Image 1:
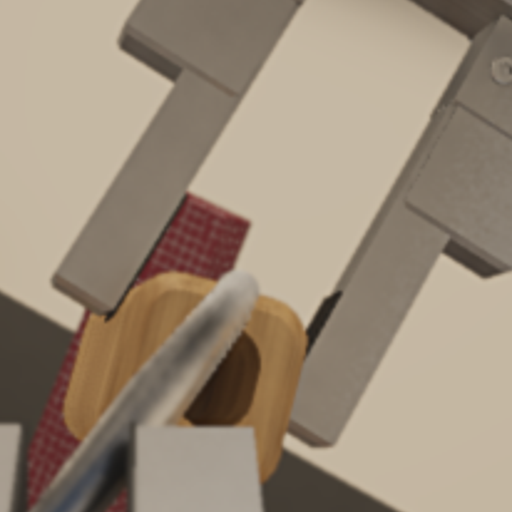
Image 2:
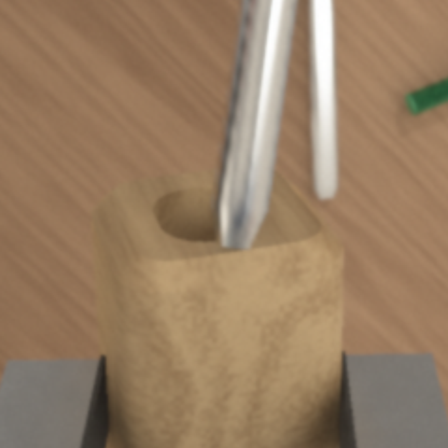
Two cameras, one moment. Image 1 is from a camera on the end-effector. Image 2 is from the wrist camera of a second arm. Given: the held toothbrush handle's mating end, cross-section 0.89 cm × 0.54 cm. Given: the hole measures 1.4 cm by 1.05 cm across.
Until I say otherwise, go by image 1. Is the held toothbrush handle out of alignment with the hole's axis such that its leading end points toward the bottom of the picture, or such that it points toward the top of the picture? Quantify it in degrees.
up, 15°

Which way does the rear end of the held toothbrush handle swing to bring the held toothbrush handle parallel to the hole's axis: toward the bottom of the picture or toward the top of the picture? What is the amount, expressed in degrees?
up, 15°

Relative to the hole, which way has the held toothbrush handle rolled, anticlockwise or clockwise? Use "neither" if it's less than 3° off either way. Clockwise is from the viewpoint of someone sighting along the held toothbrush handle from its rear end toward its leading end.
clockwise

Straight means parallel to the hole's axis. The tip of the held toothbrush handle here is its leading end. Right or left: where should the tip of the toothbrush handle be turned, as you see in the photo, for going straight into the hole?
left

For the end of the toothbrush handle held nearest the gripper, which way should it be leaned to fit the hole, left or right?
right

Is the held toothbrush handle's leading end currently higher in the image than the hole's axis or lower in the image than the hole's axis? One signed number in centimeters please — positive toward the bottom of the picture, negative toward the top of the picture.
-1.05

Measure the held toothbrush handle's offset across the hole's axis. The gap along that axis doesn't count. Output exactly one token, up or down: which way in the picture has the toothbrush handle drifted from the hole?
up
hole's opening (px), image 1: (218, 377)
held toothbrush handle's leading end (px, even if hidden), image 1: (238, 296)
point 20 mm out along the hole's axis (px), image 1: (245, 377)
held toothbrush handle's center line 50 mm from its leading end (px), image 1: (156, 399)
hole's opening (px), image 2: (204, 213)
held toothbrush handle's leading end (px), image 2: (233, 246)
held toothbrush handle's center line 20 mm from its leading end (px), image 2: (261, 48)
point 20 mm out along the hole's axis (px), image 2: (200, 35)
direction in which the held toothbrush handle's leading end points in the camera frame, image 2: [-0.13, 0.99, -0.08]
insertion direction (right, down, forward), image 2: [-0.02, 0.95, 0.32]
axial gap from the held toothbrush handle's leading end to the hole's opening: 0.11 cm
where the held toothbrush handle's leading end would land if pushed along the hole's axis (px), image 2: (233, 256)
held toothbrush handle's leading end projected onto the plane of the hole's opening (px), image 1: (237, 296)

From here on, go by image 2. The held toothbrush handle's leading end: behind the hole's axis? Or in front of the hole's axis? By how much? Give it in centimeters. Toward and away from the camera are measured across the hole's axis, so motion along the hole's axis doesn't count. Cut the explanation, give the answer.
in front, 1.04 cm
